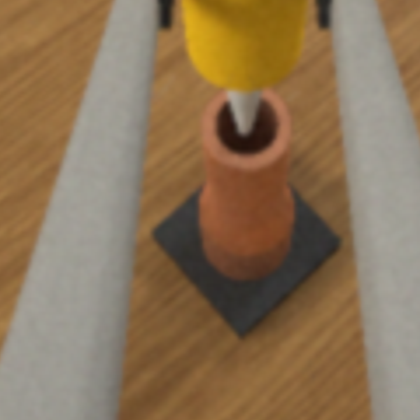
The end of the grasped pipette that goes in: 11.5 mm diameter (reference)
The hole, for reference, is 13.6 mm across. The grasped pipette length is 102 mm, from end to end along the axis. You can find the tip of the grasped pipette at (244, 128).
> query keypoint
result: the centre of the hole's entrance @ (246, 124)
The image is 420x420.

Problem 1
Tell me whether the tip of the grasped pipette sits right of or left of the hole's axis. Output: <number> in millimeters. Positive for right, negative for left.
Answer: -0.4

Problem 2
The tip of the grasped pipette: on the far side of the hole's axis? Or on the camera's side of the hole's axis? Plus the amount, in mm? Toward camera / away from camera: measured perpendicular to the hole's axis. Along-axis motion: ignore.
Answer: camera's side, 1.0 mm

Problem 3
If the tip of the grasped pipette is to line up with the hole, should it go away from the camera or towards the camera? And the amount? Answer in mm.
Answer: away, 1.0 mm
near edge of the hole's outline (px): (246, 156)
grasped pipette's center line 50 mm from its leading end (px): (244, 39)
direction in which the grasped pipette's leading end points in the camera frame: [0.00, 0.44, 0.90]
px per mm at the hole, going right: 4.8
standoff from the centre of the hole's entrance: 0.2 mm
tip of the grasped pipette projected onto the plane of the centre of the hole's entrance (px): (244, 129)
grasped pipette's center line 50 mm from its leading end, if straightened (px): (244, 39)
